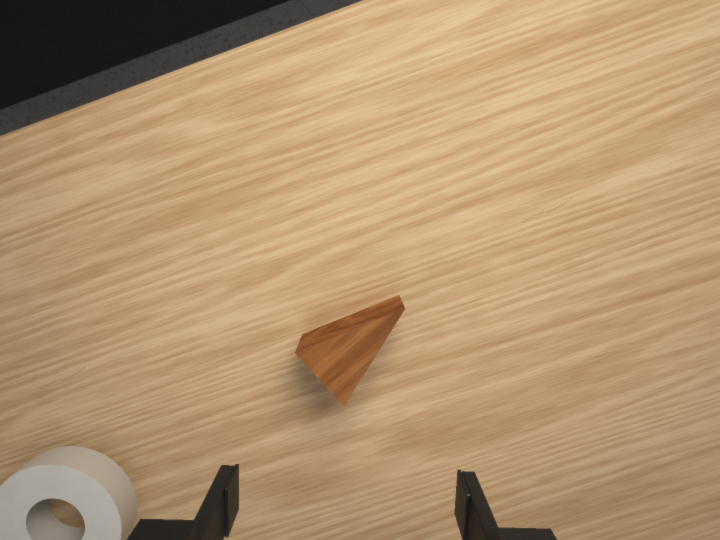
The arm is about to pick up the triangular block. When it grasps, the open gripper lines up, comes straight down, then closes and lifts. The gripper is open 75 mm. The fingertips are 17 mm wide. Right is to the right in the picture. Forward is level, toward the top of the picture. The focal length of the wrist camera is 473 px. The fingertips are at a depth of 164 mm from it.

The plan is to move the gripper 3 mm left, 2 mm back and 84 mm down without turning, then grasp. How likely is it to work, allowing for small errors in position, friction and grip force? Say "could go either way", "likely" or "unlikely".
could go either way

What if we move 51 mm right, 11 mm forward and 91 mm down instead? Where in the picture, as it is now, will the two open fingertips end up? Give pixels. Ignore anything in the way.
(376, 363) and (517, 367)
